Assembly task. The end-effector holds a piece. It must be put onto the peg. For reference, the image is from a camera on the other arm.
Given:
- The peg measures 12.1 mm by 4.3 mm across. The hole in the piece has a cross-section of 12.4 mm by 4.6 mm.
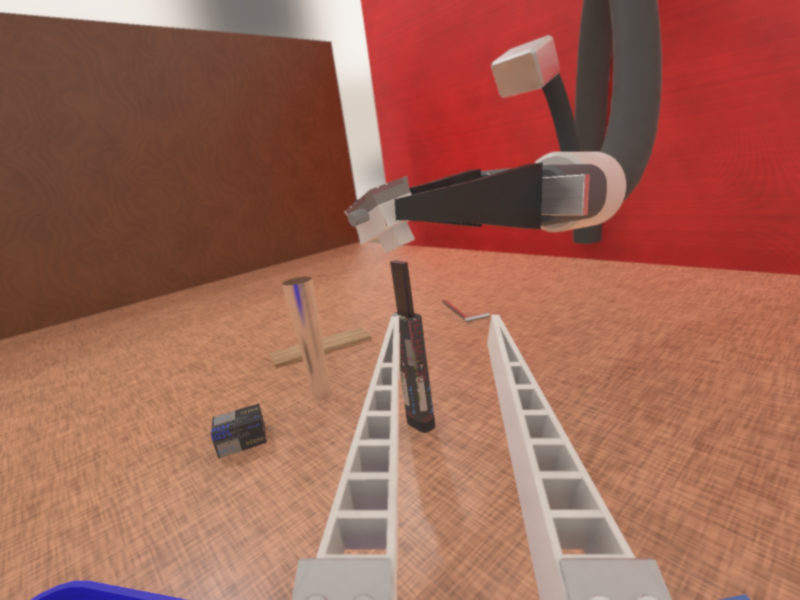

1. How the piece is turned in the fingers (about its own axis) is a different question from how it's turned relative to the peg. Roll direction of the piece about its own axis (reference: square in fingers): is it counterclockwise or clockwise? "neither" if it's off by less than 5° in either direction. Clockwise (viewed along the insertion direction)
neither
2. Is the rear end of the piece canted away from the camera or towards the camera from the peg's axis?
Away
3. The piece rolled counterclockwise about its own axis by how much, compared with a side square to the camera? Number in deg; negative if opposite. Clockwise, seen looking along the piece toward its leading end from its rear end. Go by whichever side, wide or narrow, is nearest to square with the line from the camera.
35
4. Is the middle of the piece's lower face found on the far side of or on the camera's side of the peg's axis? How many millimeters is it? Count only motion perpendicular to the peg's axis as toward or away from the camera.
Unclear from this view: probably between 1.0 mm to the camera's side and 9.0 mm to the far side. A closer look or another angle would help.
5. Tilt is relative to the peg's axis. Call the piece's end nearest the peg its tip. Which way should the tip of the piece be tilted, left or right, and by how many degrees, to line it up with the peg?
Left, 18 degrees
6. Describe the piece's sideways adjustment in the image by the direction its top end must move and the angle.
Right, 18°
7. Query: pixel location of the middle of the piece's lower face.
[400, 246]
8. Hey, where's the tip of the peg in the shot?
[398, 261]
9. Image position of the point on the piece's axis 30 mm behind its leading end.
[375, 195]
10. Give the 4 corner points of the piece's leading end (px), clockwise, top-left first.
[385, 254], [401, 245], [415, 238], [398, 247]
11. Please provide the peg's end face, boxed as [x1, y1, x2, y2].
[388, 259, 408, 263]
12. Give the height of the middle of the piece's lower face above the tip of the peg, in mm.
7.9 mm
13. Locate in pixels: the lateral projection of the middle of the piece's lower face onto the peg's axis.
[396, 247]
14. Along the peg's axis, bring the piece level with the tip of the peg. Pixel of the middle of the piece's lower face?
[401, 260]
